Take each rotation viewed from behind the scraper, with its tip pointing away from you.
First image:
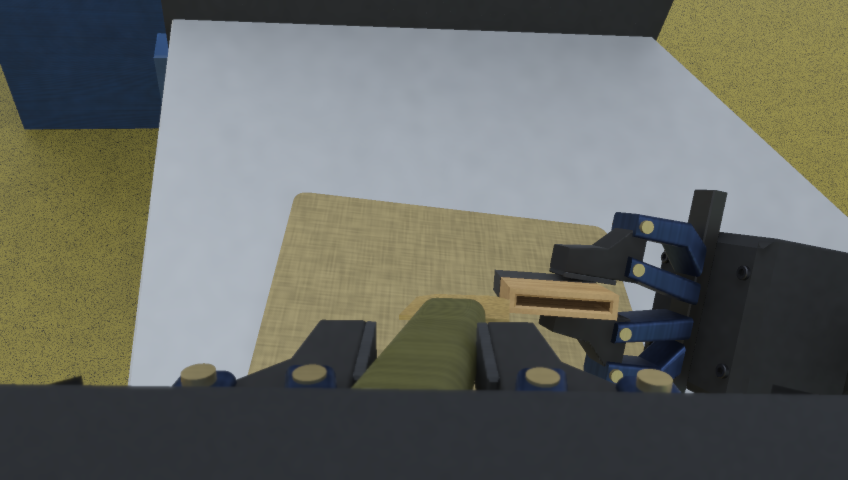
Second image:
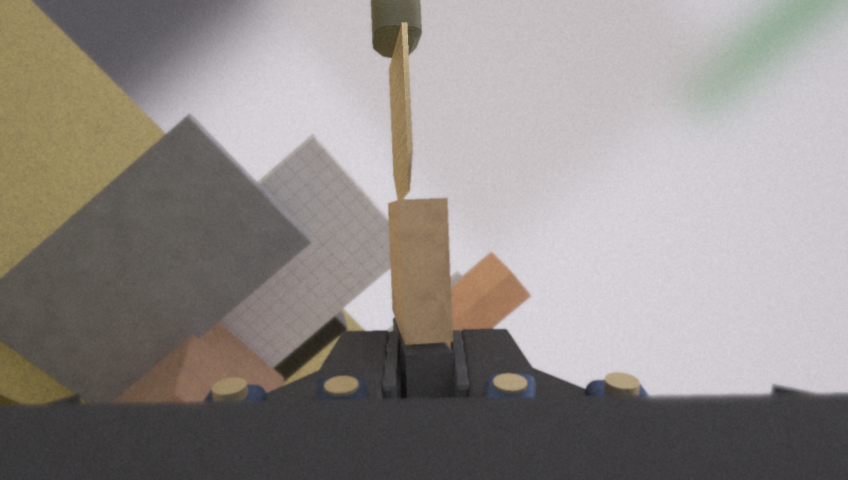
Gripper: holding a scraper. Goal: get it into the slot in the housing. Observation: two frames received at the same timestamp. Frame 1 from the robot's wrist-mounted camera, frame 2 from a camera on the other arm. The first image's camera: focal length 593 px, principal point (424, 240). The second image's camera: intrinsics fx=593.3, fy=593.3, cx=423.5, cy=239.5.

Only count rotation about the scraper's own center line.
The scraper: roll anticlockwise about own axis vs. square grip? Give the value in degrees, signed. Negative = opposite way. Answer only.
0
